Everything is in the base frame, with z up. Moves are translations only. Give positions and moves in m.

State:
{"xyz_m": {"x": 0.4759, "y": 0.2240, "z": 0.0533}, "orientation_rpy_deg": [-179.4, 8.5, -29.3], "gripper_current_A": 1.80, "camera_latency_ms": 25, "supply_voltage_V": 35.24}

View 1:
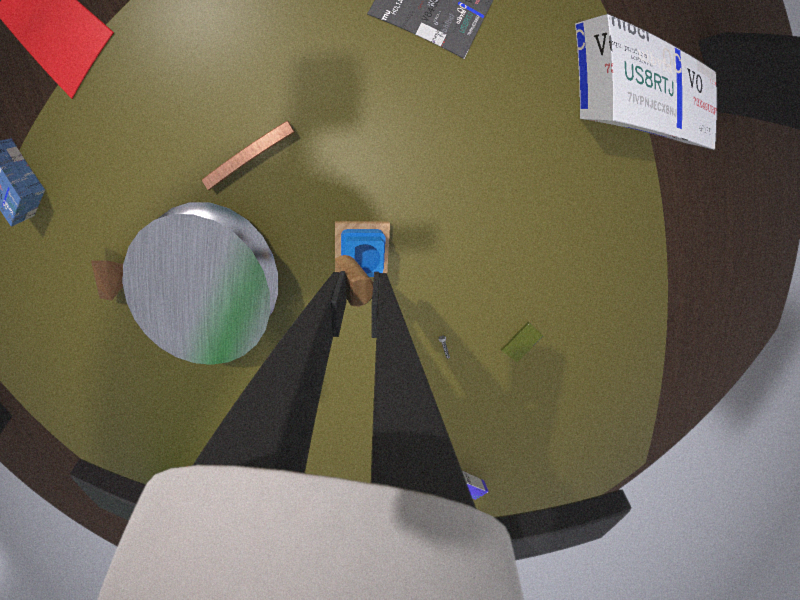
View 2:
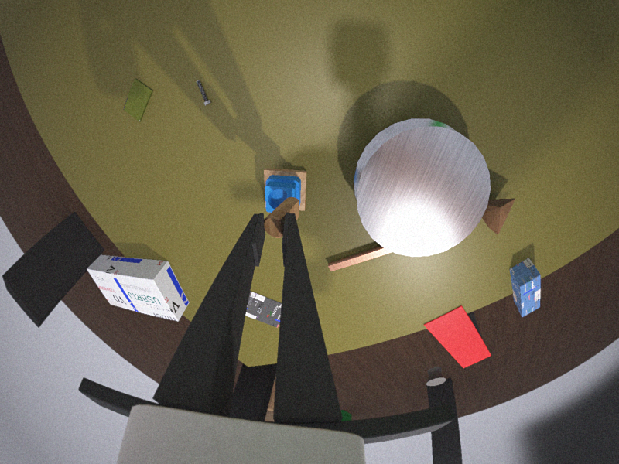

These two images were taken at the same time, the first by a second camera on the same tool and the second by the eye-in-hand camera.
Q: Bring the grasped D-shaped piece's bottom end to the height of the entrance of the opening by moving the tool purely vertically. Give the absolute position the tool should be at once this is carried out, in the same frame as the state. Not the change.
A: {"x": 0.4759, "y": 0.2240, "z": 0.0441}

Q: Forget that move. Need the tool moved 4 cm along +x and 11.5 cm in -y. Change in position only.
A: {"x": 0.0400, "y": -0.1150, "z": 0.0000}
